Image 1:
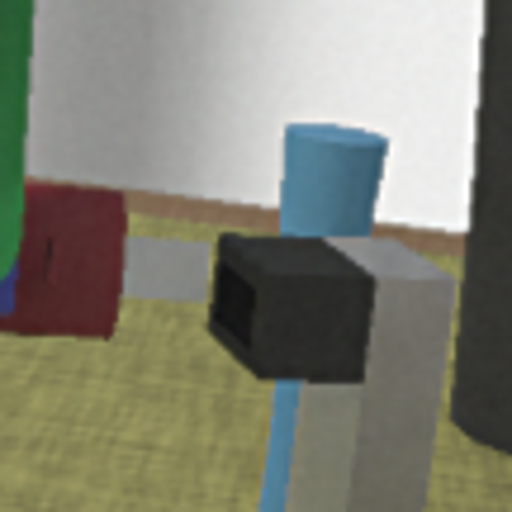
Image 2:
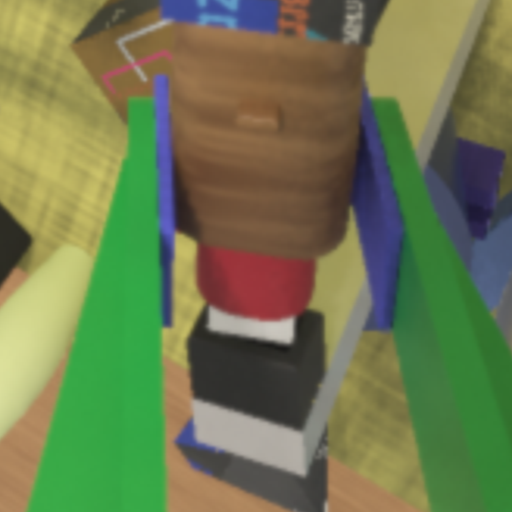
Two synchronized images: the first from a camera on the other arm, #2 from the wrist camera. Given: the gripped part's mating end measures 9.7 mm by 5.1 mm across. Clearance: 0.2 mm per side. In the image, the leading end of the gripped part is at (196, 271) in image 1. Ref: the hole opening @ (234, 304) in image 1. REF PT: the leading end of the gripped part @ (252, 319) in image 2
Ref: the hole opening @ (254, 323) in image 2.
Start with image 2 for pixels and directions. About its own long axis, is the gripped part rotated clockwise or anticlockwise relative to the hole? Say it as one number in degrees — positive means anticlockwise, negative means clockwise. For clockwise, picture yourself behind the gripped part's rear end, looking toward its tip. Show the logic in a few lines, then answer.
Across its tip, its midline runs from (213, 313) to (291, 326)
Matched to the hole, that would run from (215, 306) to (289, 333)
So it's rolled about 14° anticlockwise
Final answer: 14
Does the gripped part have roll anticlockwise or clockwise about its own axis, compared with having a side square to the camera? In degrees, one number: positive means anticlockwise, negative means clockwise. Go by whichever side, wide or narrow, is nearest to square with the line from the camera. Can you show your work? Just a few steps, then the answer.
Across its tip, its midline runs from (213, 313) to (291, 326)
Square to the camera, that would run from (213, 315) to (292, 324)
So it's rolled about 4° clockwise
Final answer: -4
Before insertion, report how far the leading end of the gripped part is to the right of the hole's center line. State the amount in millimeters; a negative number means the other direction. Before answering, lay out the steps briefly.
Tip at (252, 319), hole at (254, 323)
Gap along the axis ≈ 3.5 mm
Pushed straight in, it lands at (254, 342)
Its miss has a component of 1.9 px to the left
Scale that way ≈ 8.42 px/mm
Offset = 1.9 / 8.42 = 0.2 mm
Final answer: -0.2
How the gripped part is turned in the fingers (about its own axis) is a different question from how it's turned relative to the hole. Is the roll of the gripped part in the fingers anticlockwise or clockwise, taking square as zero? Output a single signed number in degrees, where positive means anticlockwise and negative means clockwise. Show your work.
Across its tip, its midline runs from (213, 313) to (291, 326)
Square in the fingers, that would run from (213, 319) to (291, 319)
So it's rolled about 12° clockwise
Final answer: -12
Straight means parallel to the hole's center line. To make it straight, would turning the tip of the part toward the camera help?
Yes
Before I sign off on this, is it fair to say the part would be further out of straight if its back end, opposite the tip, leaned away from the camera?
No
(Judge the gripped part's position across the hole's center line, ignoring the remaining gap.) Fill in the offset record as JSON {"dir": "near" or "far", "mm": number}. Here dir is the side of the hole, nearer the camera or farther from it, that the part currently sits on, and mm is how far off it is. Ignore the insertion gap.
{"dir": "near", "mm": 2.8}
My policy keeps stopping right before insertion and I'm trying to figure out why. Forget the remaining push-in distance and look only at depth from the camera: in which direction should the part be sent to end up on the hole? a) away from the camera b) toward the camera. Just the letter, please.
a
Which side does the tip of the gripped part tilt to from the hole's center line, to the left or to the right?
Left
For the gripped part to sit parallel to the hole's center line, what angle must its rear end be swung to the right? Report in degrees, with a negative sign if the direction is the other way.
-6
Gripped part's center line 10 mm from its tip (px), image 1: (84, 262)
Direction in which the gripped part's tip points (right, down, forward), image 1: [0.99, 0.09, 0.10]
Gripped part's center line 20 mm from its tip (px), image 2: (260, 192)
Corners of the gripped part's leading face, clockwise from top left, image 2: (216, 296), (293, 309), (290, 343), (210, 329)
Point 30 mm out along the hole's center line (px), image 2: (237, 121)
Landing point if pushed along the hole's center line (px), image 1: (234, 273)
